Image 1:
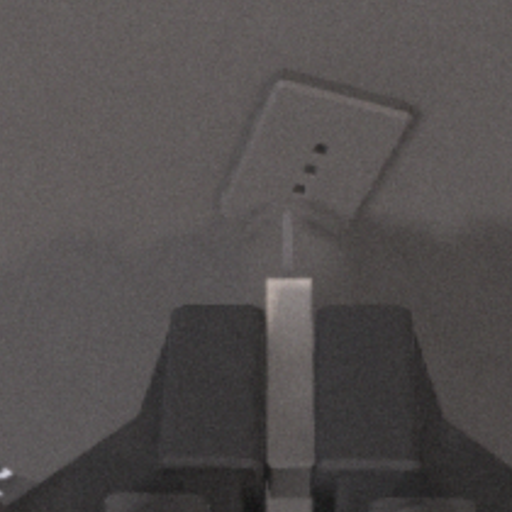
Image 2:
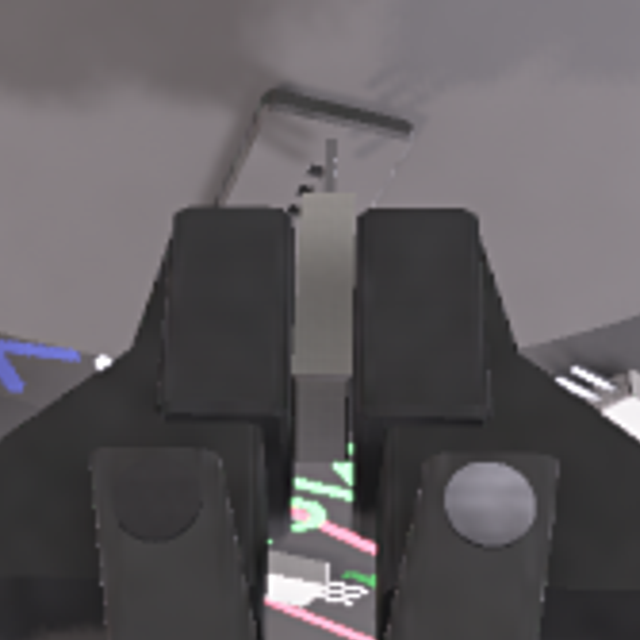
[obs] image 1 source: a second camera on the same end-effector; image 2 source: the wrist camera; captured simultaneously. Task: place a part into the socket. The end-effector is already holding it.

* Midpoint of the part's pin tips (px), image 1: [287, 229]
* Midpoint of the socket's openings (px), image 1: [310, 171]
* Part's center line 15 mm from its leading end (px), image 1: [289, 387]
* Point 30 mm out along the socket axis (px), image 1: [309, 493]
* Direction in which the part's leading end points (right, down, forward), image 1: [0.01, -0.91, 0.41]
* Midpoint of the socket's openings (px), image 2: [305, 191]
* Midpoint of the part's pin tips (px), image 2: [331, 168]
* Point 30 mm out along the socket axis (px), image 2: [300, 559]
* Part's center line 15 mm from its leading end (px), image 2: [324, 322]
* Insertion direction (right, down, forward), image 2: [0.03, -0.82, 0.57]
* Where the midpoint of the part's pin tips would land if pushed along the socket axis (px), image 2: [331, 147]
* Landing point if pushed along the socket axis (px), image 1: [287, 212]
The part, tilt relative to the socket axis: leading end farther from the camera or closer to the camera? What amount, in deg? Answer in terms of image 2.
8.7° farther
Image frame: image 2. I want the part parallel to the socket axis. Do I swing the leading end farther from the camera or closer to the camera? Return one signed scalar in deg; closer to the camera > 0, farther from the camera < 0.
8.7
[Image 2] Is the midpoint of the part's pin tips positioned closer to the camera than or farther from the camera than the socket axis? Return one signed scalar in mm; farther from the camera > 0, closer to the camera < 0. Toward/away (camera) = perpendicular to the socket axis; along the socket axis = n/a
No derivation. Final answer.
-5
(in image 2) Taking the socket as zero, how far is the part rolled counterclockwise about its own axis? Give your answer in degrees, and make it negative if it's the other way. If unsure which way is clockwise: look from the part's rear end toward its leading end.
19.2
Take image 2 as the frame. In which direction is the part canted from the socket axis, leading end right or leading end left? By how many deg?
1.7° right
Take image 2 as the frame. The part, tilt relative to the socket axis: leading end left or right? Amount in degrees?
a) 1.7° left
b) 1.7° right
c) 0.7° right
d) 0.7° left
b
